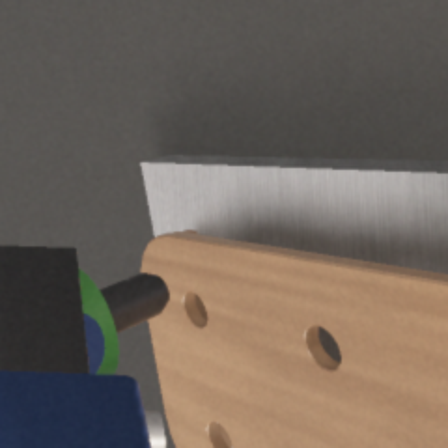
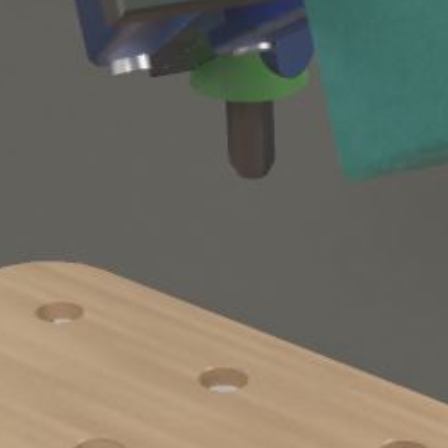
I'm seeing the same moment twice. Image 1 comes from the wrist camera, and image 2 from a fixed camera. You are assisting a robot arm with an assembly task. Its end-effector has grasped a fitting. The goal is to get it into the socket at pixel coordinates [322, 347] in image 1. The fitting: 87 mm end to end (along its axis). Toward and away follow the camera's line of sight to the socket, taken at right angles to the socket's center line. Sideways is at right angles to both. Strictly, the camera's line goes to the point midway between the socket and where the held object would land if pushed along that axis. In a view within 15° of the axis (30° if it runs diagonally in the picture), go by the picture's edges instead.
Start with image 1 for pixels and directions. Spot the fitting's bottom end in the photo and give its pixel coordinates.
[160, 289]
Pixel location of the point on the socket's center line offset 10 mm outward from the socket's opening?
[279, 367]
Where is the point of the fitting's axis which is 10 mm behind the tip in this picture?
[110, 310]
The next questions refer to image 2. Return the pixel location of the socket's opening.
[223, 378]
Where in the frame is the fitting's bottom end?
[252, 172]
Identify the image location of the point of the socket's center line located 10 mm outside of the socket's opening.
[223, 316]
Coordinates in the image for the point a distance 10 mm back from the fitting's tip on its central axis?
[249, 108]
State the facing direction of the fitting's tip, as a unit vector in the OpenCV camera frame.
[-0.02, 0.84, 0.55]
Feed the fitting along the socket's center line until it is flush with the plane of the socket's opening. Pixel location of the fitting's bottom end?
[252, 324]
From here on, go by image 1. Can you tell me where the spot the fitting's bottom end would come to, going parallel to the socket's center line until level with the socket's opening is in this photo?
[270, 249]
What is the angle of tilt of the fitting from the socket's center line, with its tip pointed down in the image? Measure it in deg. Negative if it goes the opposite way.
-2
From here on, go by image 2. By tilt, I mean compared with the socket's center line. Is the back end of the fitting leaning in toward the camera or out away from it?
toward
